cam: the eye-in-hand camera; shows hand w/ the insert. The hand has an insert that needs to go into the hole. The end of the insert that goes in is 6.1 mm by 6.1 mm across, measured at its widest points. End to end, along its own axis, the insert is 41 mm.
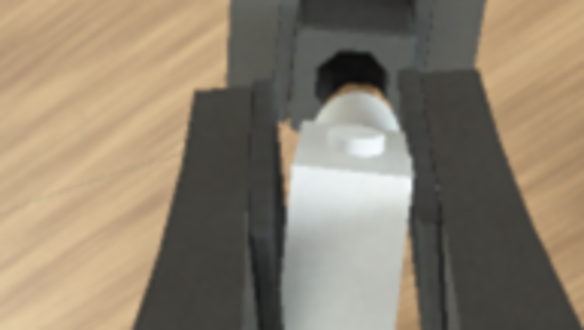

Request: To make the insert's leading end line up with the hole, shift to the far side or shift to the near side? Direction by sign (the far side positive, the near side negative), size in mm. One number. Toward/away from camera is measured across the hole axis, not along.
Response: -0.1
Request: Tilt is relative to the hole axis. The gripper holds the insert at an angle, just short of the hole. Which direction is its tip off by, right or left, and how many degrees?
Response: Right, 2 degrees
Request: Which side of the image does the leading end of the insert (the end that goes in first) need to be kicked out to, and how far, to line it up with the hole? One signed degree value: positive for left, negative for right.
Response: 2°
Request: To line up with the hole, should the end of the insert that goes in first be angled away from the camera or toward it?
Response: toward
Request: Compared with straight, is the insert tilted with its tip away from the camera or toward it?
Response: It's tilted with its tip away from the camera.
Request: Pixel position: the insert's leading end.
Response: (357, 117)
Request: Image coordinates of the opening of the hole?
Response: (351, 84)
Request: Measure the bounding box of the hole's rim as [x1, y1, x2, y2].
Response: [314, 49, 389, 118]
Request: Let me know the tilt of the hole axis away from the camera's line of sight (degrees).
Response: 22
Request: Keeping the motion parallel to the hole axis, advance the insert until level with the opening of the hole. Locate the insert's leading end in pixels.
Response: (356, 84)
